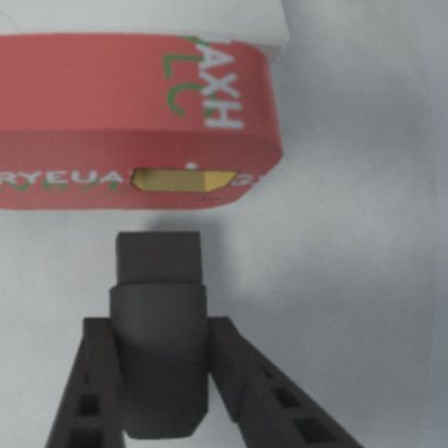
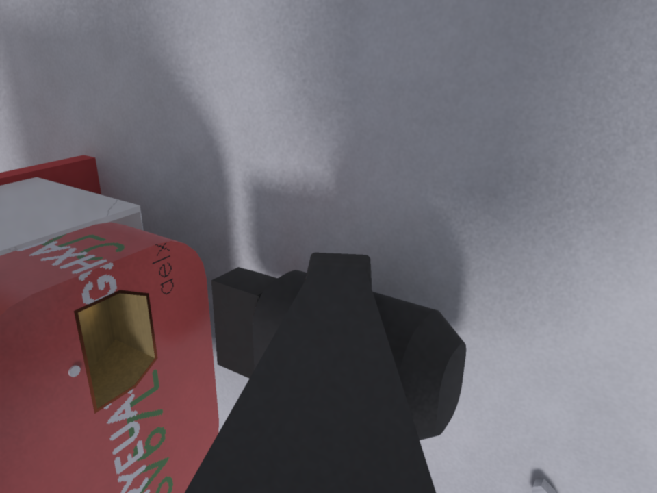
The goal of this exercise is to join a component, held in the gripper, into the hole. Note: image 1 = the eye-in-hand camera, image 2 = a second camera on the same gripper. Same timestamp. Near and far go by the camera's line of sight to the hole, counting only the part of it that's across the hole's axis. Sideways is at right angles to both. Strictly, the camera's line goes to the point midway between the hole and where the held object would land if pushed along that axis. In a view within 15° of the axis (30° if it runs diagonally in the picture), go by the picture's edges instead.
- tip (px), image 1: (155,237)
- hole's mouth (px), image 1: (181,181)
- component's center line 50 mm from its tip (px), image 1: (159,434)
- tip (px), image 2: (235,310)
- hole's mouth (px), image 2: (120,344)
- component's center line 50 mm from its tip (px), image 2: (451,388)
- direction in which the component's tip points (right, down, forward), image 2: [-0.84, -0.21, 0.50]
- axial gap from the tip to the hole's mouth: 6.8 mm
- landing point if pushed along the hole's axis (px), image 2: (212,302)
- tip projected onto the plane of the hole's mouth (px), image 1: (154,211)
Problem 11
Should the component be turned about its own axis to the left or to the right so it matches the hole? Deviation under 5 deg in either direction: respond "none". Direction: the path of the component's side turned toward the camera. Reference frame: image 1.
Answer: none
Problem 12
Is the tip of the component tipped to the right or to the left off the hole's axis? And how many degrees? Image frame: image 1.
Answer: left, 1 deg
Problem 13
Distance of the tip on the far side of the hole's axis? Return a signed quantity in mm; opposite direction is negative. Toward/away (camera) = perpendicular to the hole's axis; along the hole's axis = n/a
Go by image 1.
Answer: 23.6
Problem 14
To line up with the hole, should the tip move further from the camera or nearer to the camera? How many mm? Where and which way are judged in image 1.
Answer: nearer, 23.6 mm
